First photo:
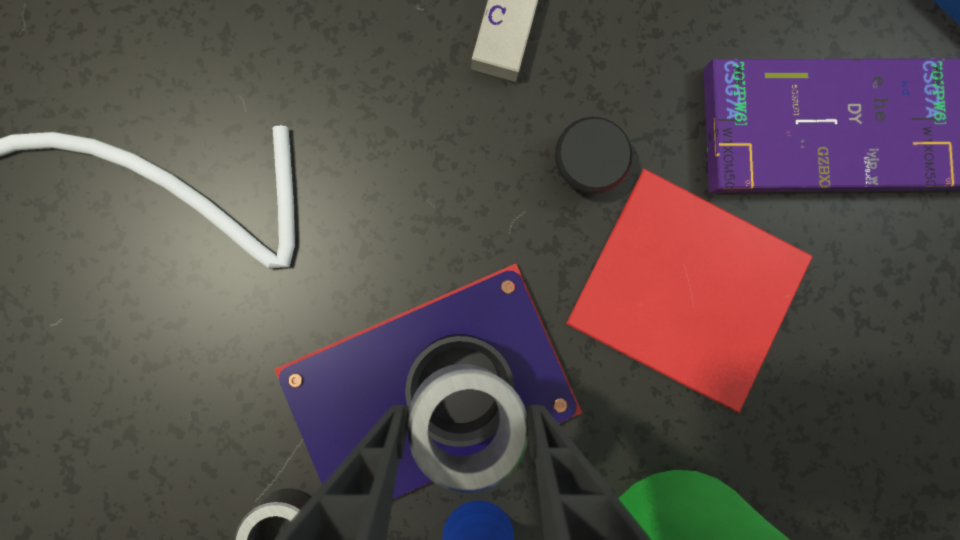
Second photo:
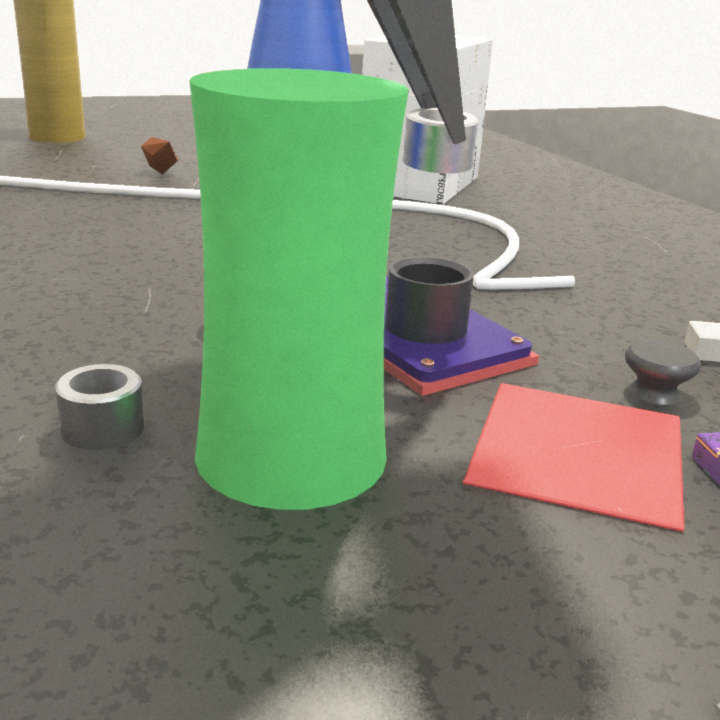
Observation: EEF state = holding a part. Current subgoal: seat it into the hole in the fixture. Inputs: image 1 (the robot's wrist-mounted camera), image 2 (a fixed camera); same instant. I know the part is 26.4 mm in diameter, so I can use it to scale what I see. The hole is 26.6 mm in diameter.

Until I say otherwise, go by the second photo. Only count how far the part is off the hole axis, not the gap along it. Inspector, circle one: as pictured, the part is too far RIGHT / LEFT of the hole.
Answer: Left
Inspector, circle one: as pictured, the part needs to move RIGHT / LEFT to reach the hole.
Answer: Right
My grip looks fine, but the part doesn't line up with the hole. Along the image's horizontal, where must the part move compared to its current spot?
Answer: To the right of it.
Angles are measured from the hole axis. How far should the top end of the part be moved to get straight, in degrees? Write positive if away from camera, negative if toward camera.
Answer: +3°
